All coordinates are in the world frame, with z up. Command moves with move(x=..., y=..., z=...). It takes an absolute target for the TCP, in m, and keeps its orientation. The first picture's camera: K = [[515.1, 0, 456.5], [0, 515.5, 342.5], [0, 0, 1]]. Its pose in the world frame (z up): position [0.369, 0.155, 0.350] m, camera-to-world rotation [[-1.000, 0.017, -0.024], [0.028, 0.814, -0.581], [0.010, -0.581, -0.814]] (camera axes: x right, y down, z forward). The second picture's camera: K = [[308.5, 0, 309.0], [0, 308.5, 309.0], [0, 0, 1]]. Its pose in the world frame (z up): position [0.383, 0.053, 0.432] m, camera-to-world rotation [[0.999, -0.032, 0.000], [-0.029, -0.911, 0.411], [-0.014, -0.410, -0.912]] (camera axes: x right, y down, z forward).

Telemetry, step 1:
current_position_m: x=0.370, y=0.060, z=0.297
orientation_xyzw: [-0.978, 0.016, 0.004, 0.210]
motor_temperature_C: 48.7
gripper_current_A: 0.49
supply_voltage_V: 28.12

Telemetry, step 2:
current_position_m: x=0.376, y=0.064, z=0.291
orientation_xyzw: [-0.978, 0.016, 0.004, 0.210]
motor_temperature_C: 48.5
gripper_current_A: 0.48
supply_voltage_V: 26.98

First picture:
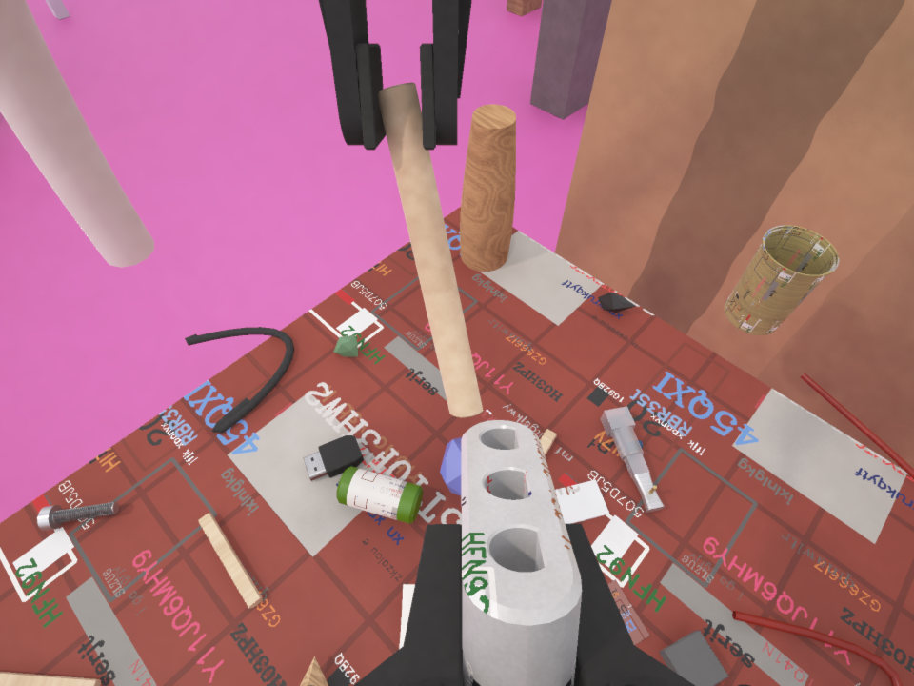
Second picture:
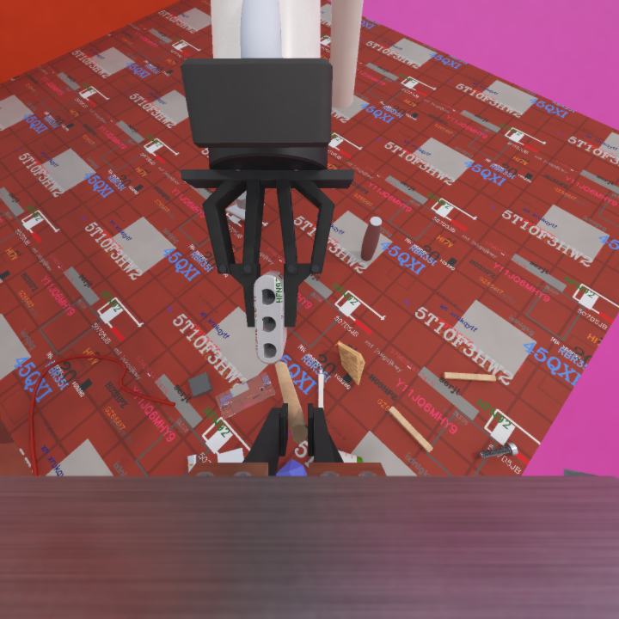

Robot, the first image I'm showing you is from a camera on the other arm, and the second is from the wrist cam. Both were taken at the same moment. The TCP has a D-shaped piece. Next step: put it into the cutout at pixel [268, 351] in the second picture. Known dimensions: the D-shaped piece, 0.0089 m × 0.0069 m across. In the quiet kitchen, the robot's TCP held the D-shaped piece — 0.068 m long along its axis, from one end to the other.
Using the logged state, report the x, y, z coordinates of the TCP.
x=0.376, y=0.064, z=0.291
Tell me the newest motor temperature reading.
48.5 C
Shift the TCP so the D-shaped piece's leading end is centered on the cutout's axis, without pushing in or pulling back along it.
move(x=0.369, y=0.073, z=0.297)
